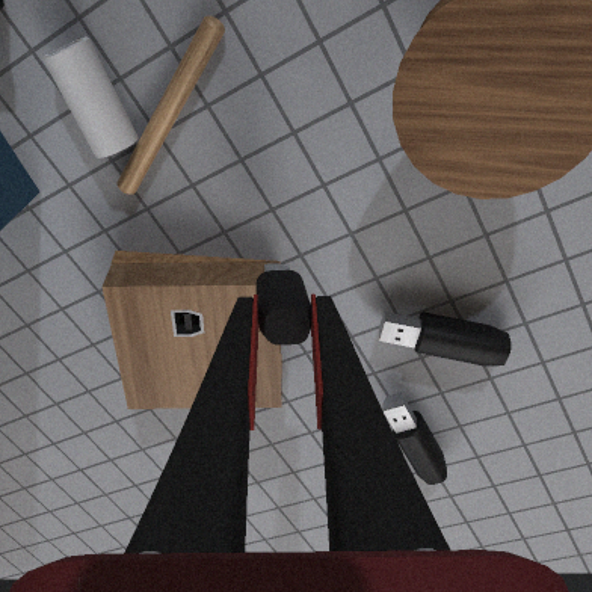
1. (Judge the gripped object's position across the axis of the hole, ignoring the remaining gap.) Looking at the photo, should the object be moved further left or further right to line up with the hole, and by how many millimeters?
Further left, 25 mm

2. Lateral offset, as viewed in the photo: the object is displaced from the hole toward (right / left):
Right

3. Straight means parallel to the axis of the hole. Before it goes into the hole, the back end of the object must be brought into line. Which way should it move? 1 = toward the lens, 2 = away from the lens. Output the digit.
2

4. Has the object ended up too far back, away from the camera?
No
